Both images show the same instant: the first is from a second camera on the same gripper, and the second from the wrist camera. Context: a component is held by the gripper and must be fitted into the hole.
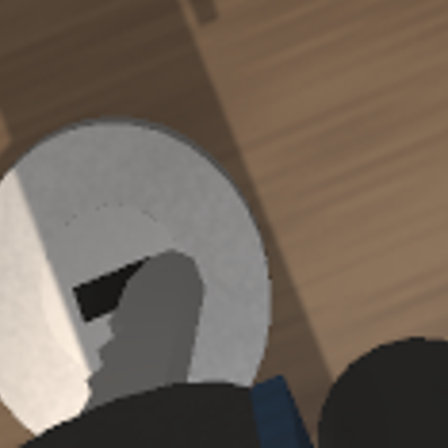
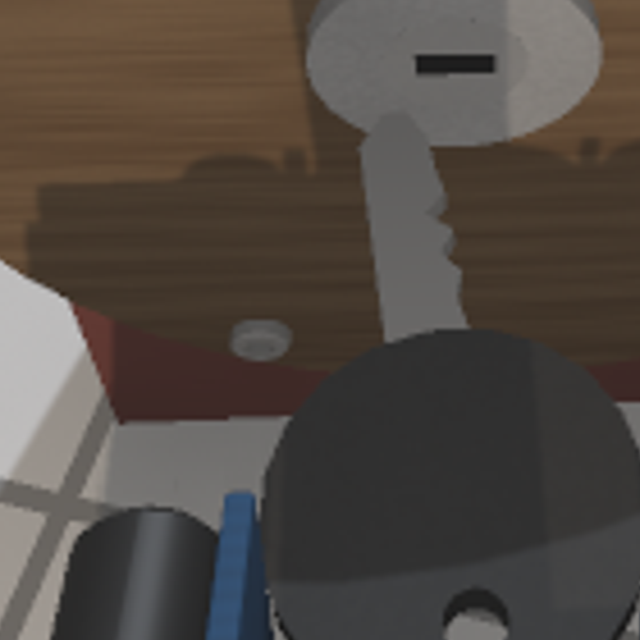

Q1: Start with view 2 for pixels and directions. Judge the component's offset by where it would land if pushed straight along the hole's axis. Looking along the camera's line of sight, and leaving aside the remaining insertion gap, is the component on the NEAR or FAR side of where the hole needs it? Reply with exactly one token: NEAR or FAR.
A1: FAR
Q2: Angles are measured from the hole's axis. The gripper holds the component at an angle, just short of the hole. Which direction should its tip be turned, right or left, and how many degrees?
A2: Right, 7 degrees
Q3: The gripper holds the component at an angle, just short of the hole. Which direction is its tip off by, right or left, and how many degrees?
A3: Left, 7 degrees
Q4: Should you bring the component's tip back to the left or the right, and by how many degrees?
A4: The right, 7°
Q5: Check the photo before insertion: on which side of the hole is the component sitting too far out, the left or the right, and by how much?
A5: The left, 5 mm
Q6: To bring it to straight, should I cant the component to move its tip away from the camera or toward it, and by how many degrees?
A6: Tip toward the camera, 5°
